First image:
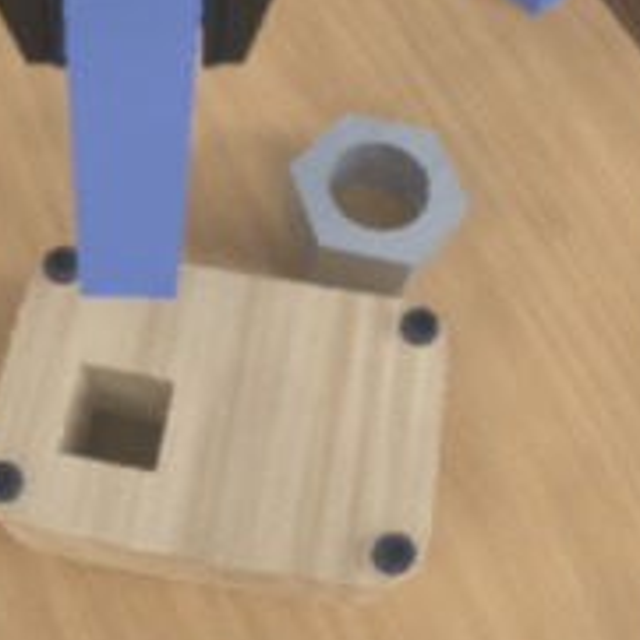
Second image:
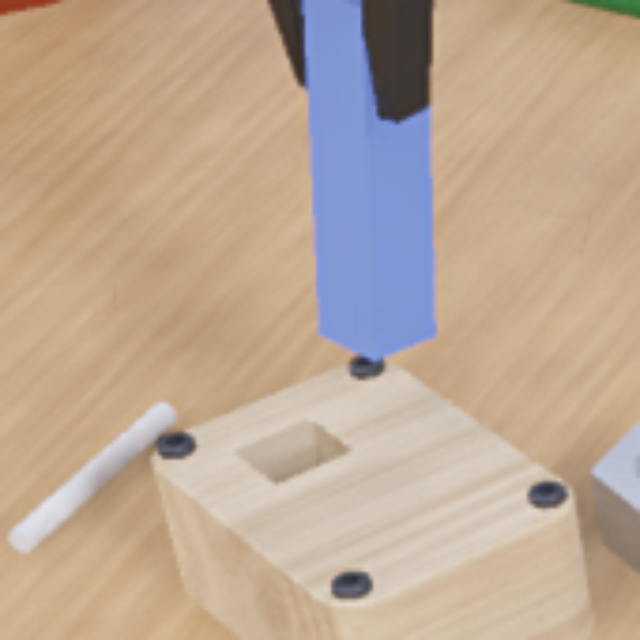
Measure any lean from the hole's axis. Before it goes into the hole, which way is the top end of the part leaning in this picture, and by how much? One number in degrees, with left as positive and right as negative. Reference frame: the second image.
-8°
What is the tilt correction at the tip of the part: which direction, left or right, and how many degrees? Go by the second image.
Right, 8°
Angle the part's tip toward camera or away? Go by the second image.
away
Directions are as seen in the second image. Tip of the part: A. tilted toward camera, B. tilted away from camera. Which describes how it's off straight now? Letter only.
A
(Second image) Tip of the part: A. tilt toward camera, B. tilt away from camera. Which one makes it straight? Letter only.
B
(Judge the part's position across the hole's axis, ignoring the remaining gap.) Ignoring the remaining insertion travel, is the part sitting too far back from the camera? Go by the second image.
Yes.
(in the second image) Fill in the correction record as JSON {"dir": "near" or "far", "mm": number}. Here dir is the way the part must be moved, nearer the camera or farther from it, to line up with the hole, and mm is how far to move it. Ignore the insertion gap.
{"dir": "near", "mm": 10.8}
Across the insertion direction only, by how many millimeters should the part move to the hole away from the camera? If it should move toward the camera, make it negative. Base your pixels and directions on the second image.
-10.8 mm
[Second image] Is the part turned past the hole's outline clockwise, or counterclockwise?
counterclockwise
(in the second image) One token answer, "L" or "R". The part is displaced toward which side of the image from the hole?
R
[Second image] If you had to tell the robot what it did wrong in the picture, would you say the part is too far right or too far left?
I'd say it's too far right.
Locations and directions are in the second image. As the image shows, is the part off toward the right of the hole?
Yes
